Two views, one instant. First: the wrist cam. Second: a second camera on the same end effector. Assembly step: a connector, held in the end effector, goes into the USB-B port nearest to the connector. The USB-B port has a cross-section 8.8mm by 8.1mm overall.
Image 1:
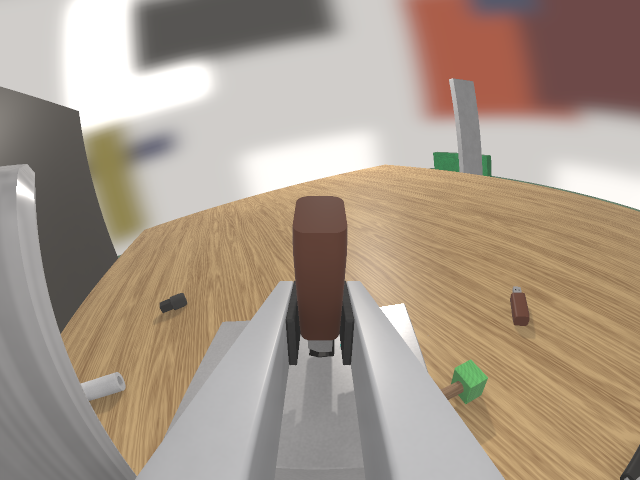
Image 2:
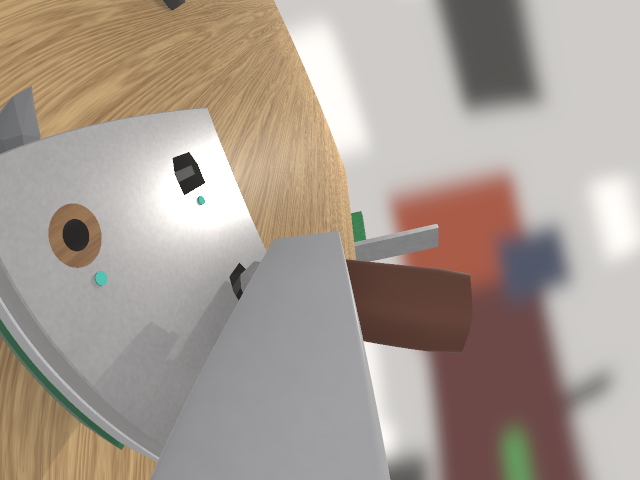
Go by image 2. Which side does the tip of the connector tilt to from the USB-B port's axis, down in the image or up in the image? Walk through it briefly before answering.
Tip at [250, 280]
30 mm back along its center line: [377, 301]
If it were straight, that would be at [377, 255]
The difference has a component of 44.1 px down in the image
At about 5.02 px/mm, that's 44.1 / 5.02 = 8.8 mm
Its back end leans asin(8.8 / 30) = 17° that way, so its tip points up in the image
=> up

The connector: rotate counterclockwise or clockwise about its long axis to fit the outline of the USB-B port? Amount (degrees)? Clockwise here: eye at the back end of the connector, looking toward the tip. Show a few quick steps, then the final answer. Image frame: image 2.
Across its tip, its midline runs from [246, 267] to [255, 291]
Matched to the USB-B port, that would run from [246, 267] to [254, 291]
So it's rolled about 2° counterclockwise
=> 2° clockwise

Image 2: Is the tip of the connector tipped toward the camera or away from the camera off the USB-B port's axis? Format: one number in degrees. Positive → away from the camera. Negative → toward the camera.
8
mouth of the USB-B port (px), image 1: [321, 347]
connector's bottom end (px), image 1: [319, 341]
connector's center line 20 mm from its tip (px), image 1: [319, 302]
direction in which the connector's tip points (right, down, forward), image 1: [0.00, 0.79, 0.61]
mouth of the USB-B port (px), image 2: [241, 282]
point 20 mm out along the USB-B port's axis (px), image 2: [319, 268]
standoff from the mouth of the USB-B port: 2.7 mm
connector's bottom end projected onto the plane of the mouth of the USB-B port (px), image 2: [241, 281]
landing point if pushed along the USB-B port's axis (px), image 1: [321, 347]
